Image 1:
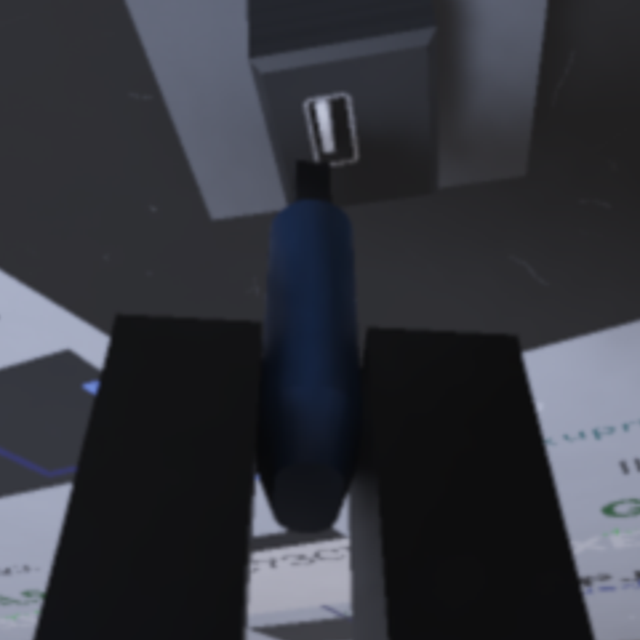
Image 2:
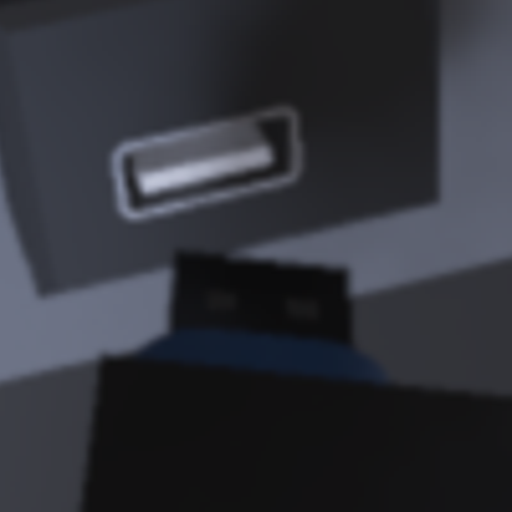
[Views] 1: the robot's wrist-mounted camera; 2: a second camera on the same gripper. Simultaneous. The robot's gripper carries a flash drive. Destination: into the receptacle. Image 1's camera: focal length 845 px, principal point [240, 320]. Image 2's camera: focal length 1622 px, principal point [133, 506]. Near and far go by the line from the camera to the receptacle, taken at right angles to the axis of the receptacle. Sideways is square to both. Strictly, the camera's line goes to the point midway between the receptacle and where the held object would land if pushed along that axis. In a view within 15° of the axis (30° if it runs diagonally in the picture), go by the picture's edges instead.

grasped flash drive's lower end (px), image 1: [309, 199]
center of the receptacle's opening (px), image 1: [332, 131]
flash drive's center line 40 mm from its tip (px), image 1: [307, 437]
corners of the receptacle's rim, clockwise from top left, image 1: [306, 101], [346, 95], [355, 159], [319, 164]
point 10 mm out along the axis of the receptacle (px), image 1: [337, 188]
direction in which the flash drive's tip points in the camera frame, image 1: [0.06, -0.68, 0.73]
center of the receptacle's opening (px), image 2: [208, 163]
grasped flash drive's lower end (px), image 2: [258, 283]
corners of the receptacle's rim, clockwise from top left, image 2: [117, 151], [290, 111], [295, 175], [127, 214]
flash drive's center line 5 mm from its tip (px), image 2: [257, 326]
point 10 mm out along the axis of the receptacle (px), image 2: [247, 231]
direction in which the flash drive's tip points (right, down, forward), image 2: [0.06, -0.68, 0.73]
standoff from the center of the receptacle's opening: 10.9 mm
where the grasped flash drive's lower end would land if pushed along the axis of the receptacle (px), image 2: [215, 207]
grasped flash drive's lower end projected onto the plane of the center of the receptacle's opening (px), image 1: [305, 136]
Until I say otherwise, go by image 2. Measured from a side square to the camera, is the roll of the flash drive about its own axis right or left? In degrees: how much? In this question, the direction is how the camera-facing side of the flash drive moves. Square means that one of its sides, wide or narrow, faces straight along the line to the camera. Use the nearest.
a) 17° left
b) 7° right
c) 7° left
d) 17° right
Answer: b
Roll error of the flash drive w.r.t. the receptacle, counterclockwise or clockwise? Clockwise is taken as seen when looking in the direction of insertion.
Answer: clockwise
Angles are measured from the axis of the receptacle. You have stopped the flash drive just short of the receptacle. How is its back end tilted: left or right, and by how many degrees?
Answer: Left, 16°
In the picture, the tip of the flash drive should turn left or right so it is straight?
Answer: left
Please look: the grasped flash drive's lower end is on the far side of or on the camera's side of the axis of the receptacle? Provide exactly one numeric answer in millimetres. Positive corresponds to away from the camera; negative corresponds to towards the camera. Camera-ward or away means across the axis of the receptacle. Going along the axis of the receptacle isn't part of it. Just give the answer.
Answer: 3.6
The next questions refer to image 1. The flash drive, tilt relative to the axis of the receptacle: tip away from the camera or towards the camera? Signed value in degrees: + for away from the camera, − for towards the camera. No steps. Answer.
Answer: 17
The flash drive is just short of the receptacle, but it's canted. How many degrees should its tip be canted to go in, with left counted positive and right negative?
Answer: +2°
